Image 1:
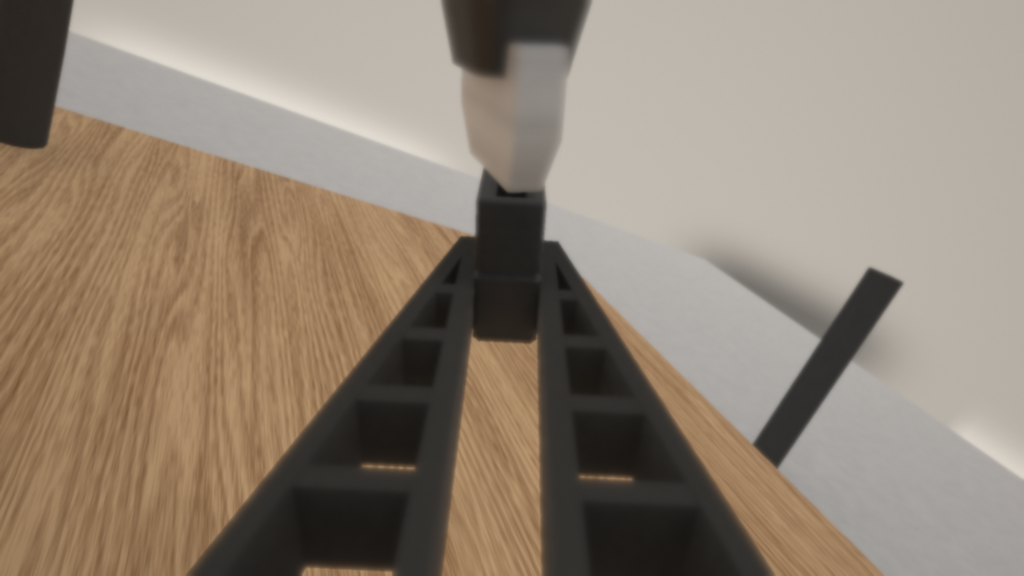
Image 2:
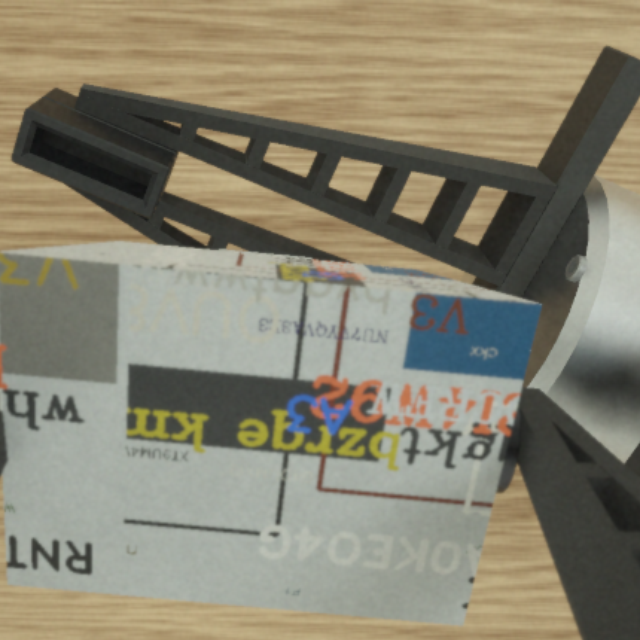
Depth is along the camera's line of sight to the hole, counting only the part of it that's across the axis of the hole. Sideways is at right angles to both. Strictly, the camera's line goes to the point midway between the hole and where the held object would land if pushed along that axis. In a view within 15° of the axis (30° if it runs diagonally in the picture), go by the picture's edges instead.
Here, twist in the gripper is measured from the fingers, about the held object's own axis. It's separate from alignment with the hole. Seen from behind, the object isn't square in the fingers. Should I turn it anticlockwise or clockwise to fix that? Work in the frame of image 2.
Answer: anticlockwise

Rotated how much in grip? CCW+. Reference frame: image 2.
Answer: -3°

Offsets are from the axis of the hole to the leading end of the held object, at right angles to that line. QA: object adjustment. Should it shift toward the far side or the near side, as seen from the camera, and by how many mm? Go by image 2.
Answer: Near side, 1 mm

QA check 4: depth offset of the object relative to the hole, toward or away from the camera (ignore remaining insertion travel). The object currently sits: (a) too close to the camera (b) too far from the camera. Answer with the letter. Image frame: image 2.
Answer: b

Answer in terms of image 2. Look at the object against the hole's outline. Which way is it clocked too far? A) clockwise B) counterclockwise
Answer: B

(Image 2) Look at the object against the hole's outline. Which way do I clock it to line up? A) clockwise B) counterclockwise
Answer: A

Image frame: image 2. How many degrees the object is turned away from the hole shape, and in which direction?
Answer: 18° counterclockwise

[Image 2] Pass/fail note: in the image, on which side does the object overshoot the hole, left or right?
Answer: Right

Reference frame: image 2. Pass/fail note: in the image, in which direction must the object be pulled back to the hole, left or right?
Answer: Left
